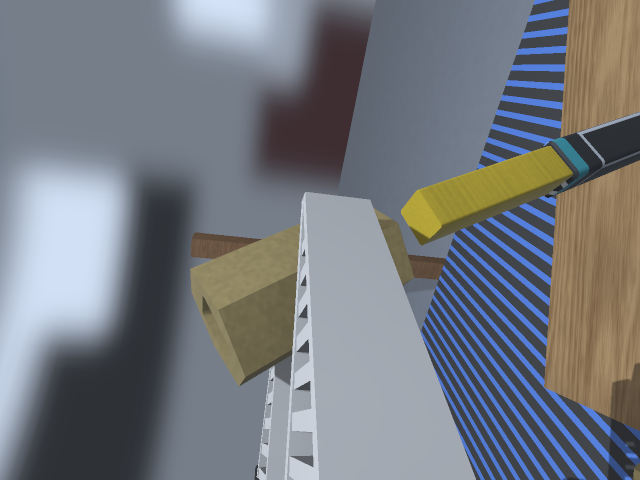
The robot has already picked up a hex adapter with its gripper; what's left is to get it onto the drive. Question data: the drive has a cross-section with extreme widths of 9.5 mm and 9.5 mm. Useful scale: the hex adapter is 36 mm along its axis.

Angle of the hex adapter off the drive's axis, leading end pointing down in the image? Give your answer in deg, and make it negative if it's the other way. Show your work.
Leading end at x=375, y=248
30 mm back along its center line: x=247, y=313
If it were straight, that would be at x=239, y=301
The difference has a component of 13.4 px down in the image
At about 5.68 px/mm, that's 13.4 / 5.68 = 2.4 mm
Its back end leans asin(2.4 / 30) = 5° that way, so its leading end points up in the image
=> -5
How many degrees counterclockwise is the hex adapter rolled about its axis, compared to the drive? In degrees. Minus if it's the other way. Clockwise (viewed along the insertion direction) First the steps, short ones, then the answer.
Across its leading end, its midline runs from x=351, y=212 to x=402, y=286
Matched to the drive, that would run from x=351, y=212 to x=402, y=286
So it's rolled about 0°
=> 0
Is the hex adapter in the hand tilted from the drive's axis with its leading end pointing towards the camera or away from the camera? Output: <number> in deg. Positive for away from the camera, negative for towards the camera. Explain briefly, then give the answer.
If it were straight, the hex adapter would be seen about 61° from end-on
It's seen about 56° from end-on
Its back end leans 61 - 56 = 5° towards the camera, so its leading end points away from the camera
=> 5
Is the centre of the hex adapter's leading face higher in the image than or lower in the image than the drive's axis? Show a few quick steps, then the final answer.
Leading end at x=375, y=248, drive at x=419, y=218
Gap along the axis ≈ 11.4 mm
Pushed straight on, it lands at x=418, y=232
Its miss has a component of 12.1 px down in the image
Scale that way ≈ 4.59 px/mm
Offset = 12.1 / 4.59 = 2.6 mm
=> Lower
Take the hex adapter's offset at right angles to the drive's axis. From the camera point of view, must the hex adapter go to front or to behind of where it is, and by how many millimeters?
To front, 2.3 mm
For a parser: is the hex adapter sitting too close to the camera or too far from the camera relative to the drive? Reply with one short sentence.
It is too far from the camera.
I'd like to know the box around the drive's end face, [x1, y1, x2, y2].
[399, 188, 442, 246]
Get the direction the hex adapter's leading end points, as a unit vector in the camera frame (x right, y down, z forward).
[0.81, -0.37, 0.46]
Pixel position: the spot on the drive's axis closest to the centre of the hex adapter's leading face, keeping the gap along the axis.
x=376, y=234
